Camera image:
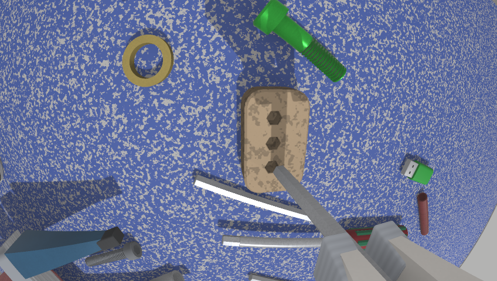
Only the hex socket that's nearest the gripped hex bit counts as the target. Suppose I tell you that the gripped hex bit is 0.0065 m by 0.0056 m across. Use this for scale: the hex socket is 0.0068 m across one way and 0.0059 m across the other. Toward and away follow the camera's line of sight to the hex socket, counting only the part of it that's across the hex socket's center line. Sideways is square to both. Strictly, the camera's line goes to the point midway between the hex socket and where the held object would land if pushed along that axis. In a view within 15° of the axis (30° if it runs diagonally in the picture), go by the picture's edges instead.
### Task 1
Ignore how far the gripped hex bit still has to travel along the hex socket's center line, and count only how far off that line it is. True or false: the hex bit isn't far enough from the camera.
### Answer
False
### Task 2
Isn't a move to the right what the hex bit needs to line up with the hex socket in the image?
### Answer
No
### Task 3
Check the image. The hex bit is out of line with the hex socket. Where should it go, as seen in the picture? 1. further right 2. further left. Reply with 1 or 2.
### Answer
2
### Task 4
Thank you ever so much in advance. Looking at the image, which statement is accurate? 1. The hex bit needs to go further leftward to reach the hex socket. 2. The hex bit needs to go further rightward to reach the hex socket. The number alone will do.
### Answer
1
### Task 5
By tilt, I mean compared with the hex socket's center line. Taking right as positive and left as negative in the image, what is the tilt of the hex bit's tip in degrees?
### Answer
-6°
